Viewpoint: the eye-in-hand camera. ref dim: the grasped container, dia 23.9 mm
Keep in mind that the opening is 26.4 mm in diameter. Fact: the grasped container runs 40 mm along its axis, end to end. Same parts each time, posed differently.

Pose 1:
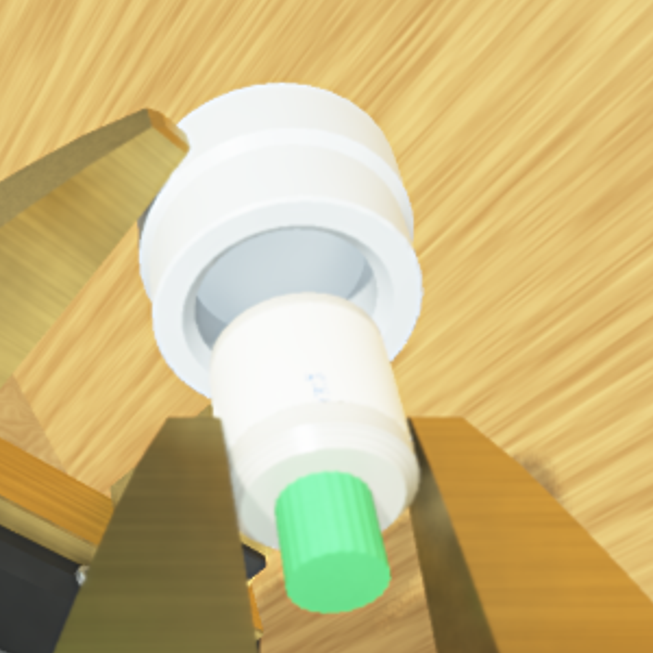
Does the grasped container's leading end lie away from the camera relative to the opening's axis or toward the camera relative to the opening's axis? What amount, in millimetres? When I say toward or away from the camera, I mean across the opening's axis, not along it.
0.0 mm
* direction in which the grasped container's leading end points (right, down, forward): [-0.03, -0.76, 0.65]

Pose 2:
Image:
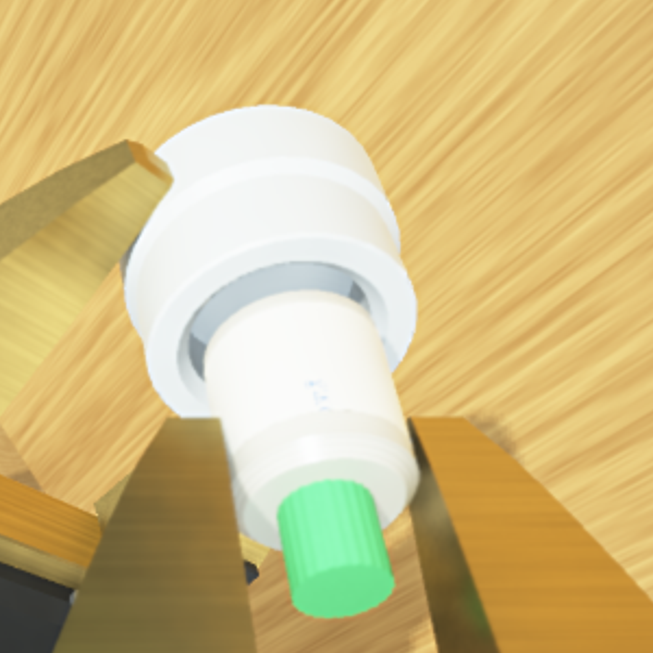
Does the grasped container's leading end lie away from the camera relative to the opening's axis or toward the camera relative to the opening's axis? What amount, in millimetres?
toward, 3.0 mm
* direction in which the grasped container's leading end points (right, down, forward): [-0.08, -0.81, 0.58]

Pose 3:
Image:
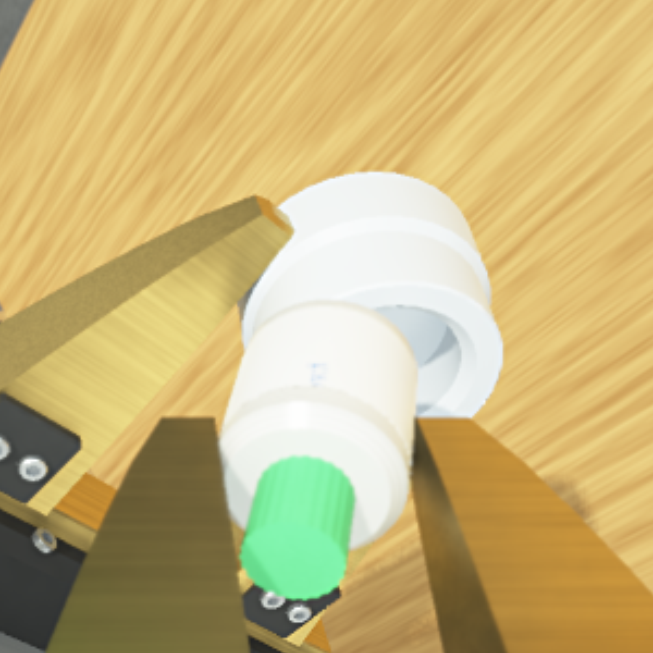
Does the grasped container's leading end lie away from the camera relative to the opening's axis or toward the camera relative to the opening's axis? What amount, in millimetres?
toward, 19.3 mm
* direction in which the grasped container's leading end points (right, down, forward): [0.23, -0.65, 0.72]

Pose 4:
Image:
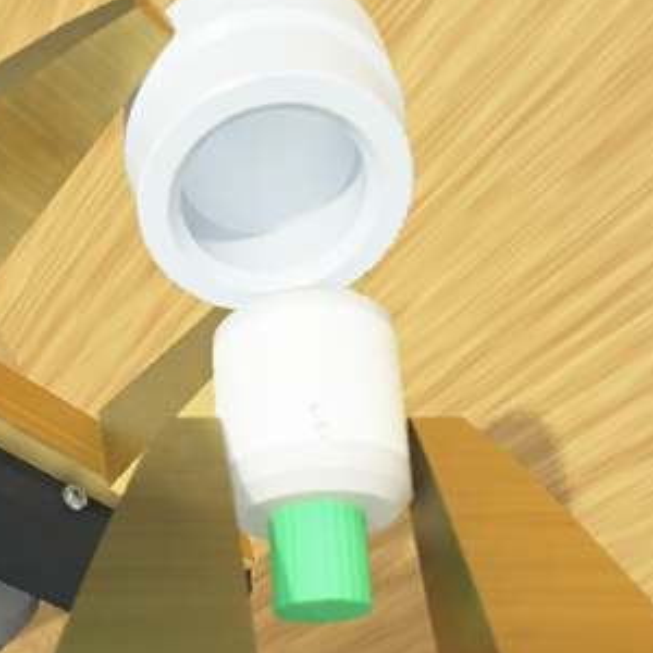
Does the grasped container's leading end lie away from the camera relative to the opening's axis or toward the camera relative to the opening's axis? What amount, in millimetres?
away, 7.1 mm
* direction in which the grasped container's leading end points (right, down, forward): [-0.01, -0.94, 0.34]

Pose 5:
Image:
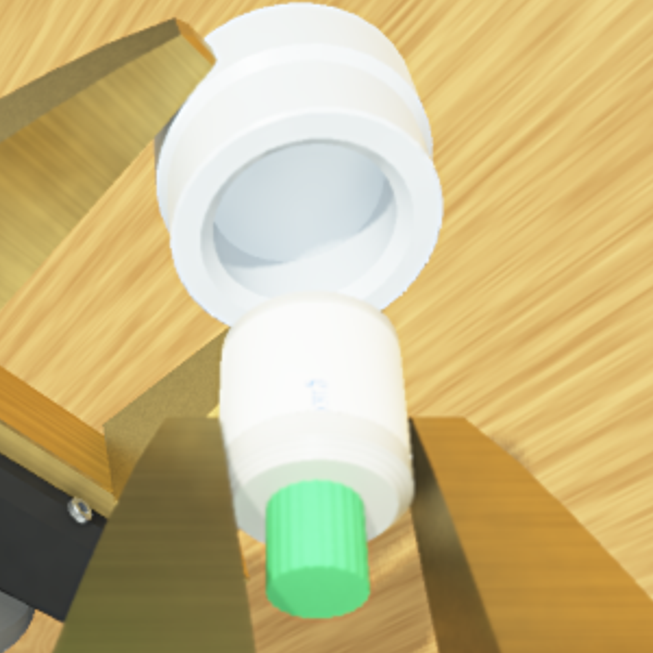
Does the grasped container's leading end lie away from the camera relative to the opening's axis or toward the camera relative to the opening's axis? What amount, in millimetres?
away, 5.8 mm
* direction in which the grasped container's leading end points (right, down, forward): [0.06, -0.82, 0.57]

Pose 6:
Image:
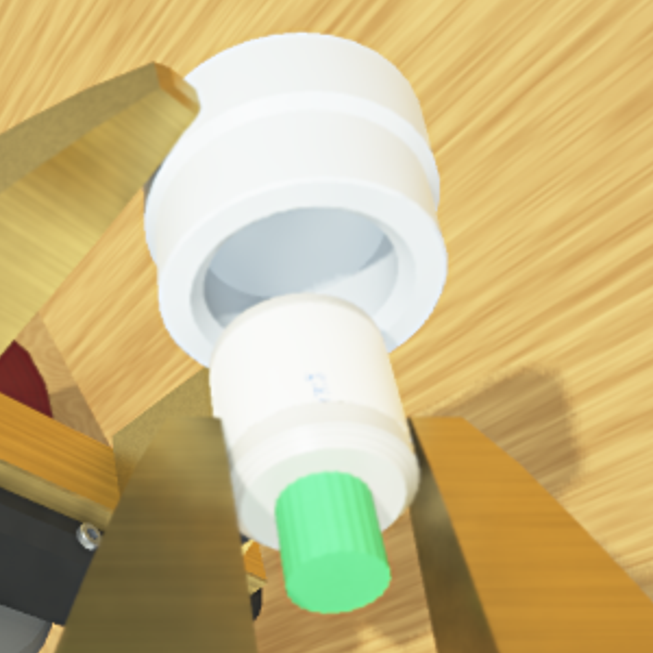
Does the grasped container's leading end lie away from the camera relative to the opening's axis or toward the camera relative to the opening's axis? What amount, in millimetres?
away, 6.8 mm
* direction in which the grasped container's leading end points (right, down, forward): [-0.03, -0.76, 0.65]

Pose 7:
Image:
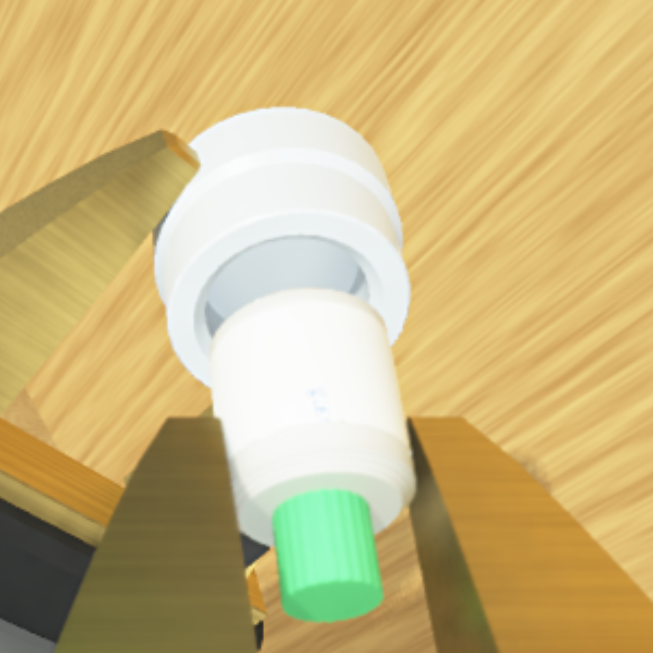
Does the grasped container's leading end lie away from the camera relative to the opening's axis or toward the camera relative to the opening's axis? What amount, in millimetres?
toward, 13.9 mm
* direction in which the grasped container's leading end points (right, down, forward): [-0.04, -0.87, 0.49]
